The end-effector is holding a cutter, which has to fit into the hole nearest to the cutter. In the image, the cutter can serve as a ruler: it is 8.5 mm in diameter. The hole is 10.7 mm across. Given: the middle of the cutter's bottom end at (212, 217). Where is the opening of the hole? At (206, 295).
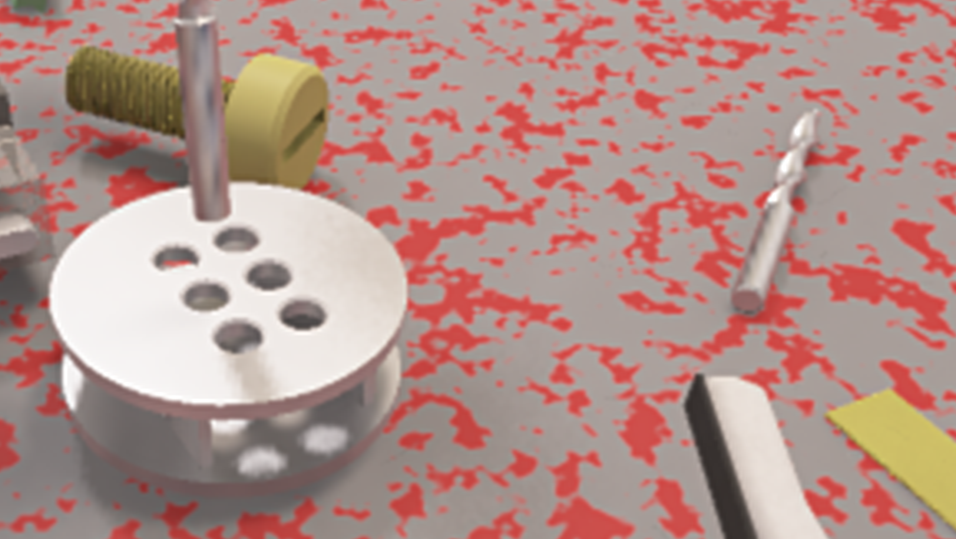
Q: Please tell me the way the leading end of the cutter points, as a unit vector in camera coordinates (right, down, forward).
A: [0.07, 0.83, 0.55]

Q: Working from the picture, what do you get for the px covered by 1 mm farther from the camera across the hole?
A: 2.7

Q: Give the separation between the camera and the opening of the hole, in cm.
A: 29.3 cm

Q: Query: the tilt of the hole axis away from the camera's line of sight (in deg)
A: 51.9

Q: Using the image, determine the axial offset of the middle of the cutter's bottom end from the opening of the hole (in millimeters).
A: 21.4

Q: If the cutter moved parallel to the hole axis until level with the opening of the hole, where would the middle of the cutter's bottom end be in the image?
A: (215, 295)

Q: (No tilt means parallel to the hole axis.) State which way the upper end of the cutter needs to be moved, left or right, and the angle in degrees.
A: Right, 2.4 degrees

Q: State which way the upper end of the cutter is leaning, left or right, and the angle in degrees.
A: Left, 2.4 degrees

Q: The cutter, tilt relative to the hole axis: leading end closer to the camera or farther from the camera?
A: Closer
